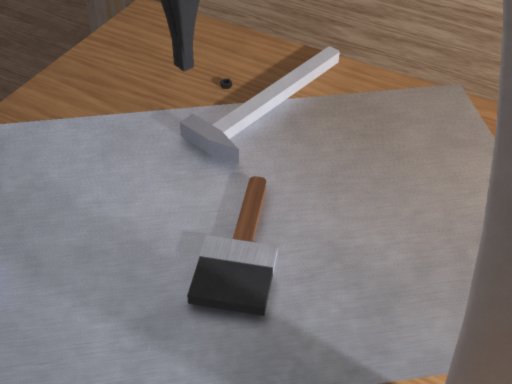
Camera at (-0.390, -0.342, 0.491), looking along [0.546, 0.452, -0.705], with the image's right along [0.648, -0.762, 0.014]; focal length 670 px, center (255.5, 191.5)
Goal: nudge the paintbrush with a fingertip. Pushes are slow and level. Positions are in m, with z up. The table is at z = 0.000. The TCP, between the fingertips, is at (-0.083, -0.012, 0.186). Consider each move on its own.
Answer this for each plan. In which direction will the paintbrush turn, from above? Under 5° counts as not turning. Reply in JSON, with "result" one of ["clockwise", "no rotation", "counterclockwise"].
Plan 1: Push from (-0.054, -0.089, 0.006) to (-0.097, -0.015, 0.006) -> {"result": "counterclockwise"}
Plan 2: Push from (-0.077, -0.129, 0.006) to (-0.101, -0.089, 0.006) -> {"result": "clockwise"}
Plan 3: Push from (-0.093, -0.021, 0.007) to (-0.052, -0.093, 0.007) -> {"result": "clockwise"}
